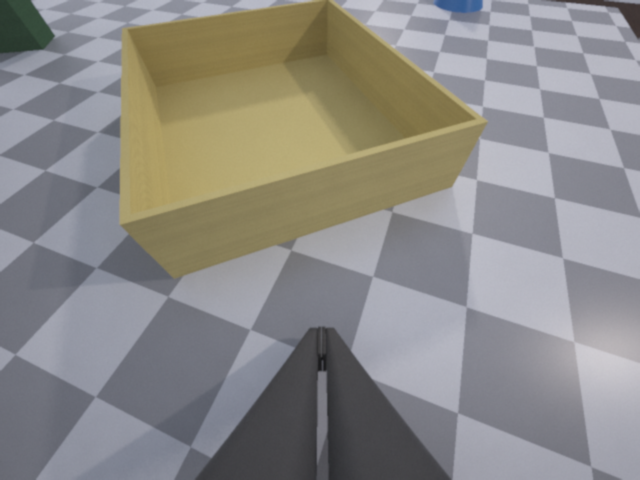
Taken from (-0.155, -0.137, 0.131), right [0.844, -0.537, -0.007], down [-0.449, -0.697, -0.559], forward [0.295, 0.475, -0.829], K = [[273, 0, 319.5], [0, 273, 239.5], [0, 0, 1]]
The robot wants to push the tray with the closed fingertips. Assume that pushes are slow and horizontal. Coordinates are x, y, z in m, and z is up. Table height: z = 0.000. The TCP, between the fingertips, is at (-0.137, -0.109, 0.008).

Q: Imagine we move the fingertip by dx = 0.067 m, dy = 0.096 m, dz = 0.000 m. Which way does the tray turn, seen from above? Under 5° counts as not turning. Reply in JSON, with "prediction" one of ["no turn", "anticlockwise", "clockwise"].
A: {"prediction": "anticlockwise"}

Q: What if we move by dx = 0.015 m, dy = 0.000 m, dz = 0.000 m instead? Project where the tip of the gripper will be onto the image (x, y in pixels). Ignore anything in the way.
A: (350, 316)
